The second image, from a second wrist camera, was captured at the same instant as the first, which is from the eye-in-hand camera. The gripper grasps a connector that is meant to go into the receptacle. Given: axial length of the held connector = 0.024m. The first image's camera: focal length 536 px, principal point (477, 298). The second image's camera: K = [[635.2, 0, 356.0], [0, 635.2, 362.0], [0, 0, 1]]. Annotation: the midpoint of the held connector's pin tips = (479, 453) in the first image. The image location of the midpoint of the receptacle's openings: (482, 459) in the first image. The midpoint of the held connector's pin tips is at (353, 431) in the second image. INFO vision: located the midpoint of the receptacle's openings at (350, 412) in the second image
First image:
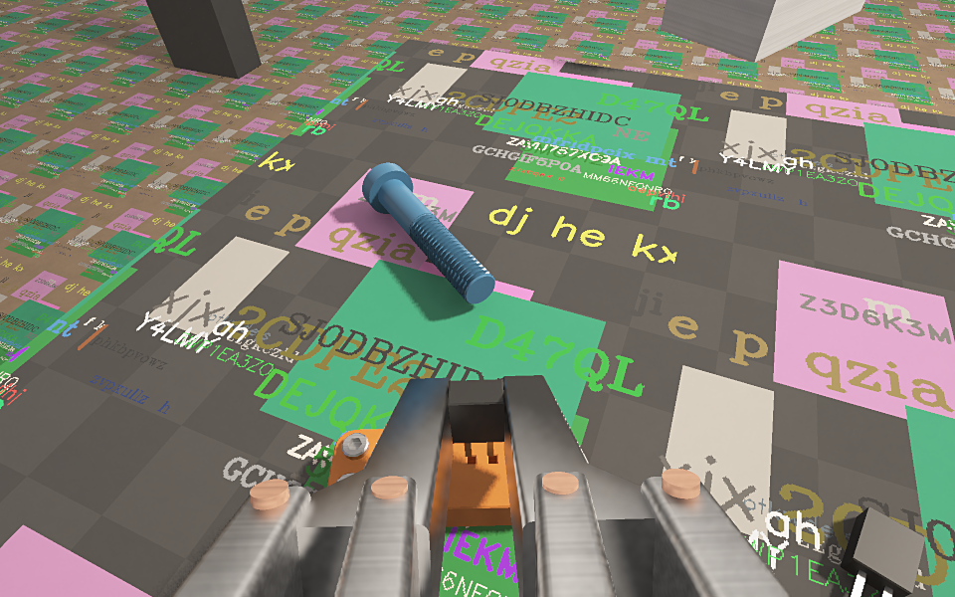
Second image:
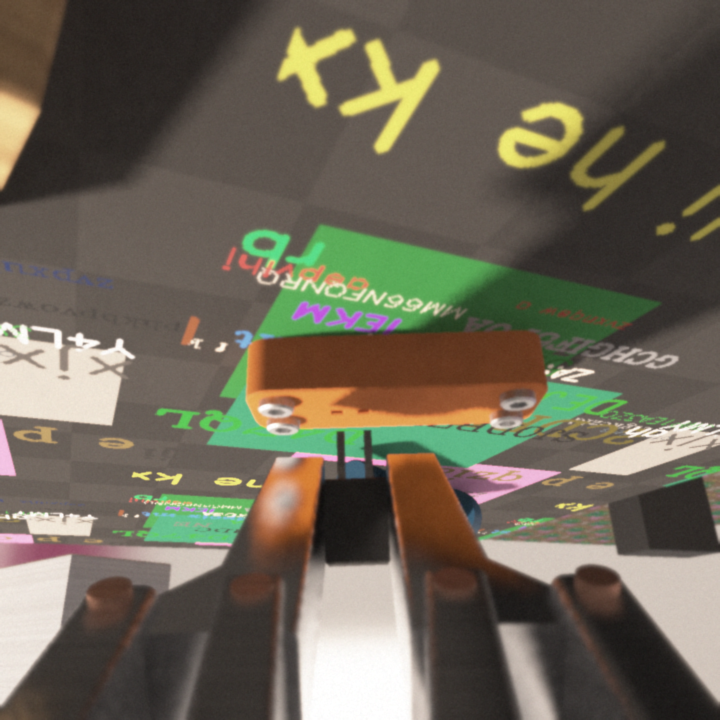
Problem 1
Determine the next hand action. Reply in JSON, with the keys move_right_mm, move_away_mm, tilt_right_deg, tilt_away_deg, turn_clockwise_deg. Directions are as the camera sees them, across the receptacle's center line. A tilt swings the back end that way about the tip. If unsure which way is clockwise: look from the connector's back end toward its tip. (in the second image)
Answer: {"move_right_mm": -0.5, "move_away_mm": 0.6, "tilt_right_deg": 0, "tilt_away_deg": -3, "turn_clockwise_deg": 0}
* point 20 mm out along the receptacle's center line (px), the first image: (480, 414)
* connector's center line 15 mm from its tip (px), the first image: (477, 416)
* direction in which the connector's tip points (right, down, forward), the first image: [0.03, 0.72, 0.69]
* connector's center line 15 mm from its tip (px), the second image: (356, 511)
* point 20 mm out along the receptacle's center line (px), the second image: (353, 517)
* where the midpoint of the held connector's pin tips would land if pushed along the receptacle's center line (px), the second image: (353, 411)
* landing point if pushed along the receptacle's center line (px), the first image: (479, 461)
